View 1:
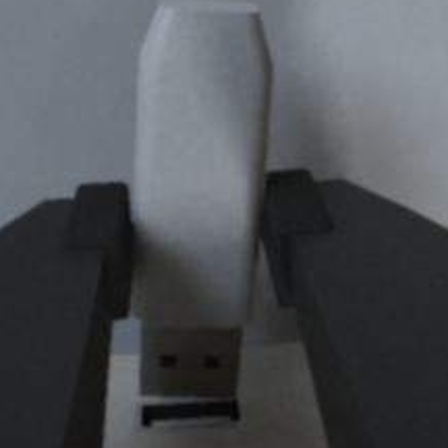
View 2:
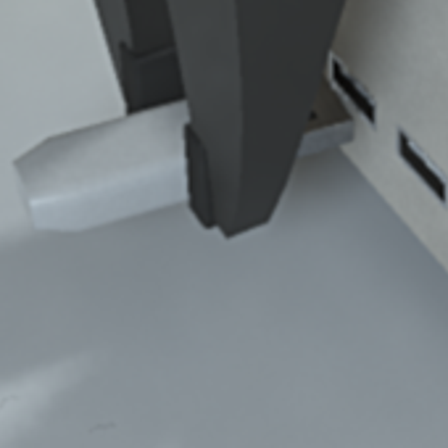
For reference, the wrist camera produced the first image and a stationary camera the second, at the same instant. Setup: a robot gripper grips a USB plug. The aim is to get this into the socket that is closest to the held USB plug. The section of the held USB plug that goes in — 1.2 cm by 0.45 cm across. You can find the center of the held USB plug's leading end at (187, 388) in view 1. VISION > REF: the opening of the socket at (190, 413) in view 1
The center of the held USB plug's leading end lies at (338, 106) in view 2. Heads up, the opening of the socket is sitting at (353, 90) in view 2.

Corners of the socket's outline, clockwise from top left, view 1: (141, 405), (238, 398), (241, 420), (140, 427)
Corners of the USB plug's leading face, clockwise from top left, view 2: (322, 71), (354, 119), (354, 142), (323, 94)
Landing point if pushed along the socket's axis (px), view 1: (188, 404)
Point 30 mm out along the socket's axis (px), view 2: (173, 158)

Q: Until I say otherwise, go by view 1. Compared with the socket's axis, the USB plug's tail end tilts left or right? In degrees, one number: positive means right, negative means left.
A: 7

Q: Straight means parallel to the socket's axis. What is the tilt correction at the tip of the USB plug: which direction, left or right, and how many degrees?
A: Right, 7°
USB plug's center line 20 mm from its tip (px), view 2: (213, 141)
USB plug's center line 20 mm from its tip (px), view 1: (195, 250)

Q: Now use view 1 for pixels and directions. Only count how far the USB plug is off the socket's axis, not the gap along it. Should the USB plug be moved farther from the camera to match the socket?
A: No

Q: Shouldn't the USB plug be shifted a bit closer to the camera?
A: Yes
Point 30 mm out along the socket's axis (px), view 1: (170, 199)
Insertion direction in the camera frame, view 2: [0.88, -0.32, 0.35]
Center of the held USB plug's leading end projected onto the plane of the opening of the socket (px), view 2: (353, 101)

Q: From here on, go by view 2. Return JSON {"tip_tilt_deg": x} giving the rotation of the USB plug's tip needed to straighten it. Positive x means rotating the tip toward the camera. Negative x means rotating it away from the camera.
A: {"tip_tilt_deg": -5}

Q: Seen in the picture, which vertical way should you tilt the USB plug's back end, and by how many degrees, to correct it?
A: Down, 5°
